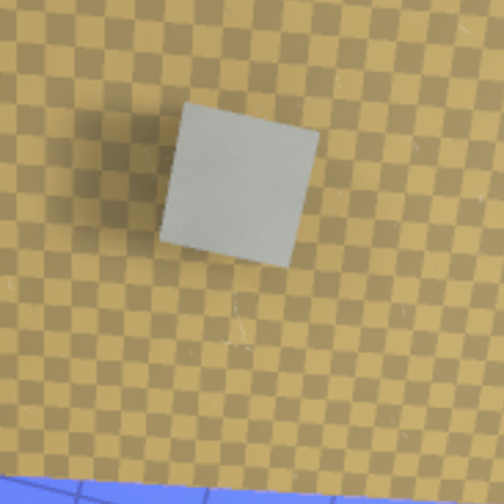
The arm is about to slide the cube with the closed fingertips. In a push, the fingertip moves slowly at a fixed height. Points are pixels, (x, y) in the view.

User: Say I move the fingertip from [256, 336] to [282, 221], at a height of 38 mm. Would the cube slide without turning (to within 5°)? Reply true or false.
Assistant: false
